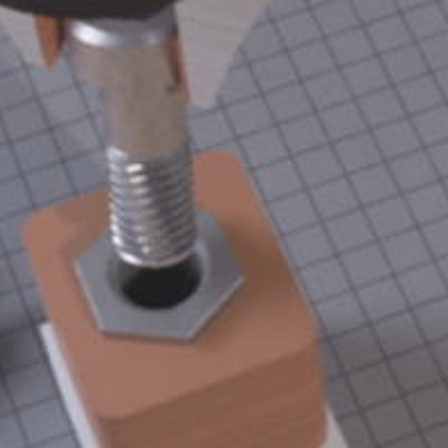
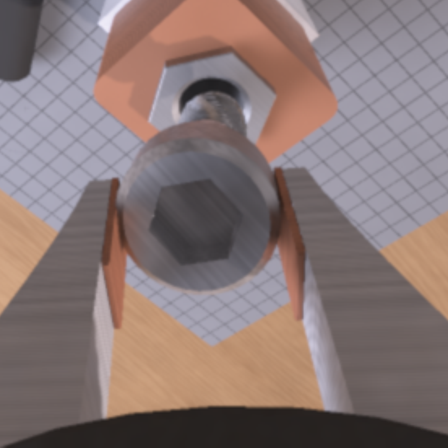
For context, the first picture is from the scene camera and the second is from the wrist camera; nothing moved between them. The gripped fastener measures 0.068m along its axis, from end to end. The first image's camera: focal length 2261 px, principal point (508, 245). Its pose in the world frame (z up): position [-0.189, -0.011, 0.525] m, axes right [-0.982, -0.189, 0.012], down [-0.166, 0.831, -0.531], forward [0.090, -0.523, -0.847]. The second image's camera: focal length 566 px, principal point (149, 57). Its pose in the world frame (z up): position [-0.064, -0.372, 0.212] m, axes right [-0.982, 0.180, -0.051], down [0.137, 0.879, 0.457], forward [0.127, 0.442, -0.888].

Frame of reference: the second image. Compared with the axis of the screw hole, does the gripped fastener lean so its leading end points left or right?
right
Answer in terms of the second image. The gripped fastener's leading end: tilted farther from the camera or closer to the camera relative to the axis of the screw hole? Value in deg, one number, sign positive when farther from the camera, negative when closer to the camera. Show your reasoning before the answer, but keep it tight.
Leading end at (213, 123)
50 mm back along its center line: (202, 185)
If it were straight, that would be at (224, 249)
The difference has a component of 56.1 px closer to the camera
At about 3.5 px/mm, that's 56.1 / 3.5 = 16.0 mm
Its rear end leans asin(16.0 / 50) = 19° that way, so its leading end points farther from the camera
So: 19
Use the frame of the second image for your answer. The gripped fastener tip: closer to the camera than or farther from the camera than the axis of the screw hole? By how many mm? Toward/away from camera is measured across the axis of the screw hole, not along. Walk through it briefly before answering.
The second image: leading end at (213, 123), screw hole at (211, 109)
The first image: leading end at (157, 242), screw hole at (158, 268)
Let g be the gap along the axis, d the offset away from the second image's camera, and s the offset to the right in the second image
s ≈ 0.3 mm
In the second image it looks 4.1 mm out along the axis: 0.54 g + 0.84 d = 4.1
In the first image it looks 6.1 mm out along the axis: 0.53 g - 0.74 d - 0.42 s = 6.1
Solving: g = 9.8 mm, d = -1.4 mm
So: closer, 1.4 mm
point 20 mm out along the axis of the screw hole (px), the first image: (148, 224)
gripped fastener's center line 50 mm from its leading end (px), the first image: (139, 69)
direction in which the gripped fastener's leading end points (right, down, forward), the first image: [-0.02, 0.78, 0.63]
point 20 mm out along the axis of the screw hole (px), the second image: (214, 147)
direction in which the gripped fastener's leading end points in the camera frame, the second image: [0.16, -0.15, 0.97]
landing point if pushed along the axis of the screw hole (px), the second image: (212, 105)
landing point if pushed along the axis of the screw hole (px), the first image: (161, 264)
